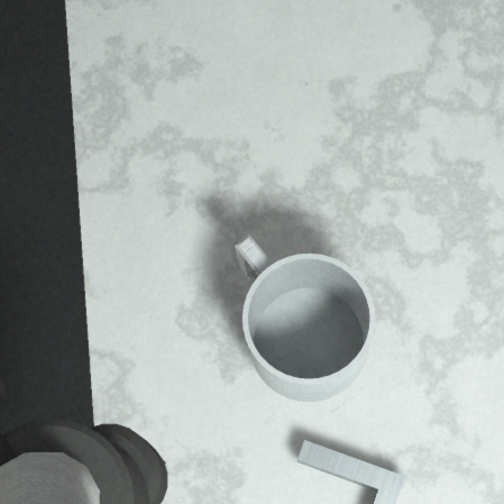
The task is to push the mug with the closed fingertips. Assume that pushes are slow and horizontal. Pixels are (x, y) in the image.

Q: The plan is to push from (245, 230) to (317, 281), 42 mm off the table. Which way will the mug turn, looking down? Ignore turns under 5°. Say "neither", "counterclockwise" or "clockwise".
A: clockwise
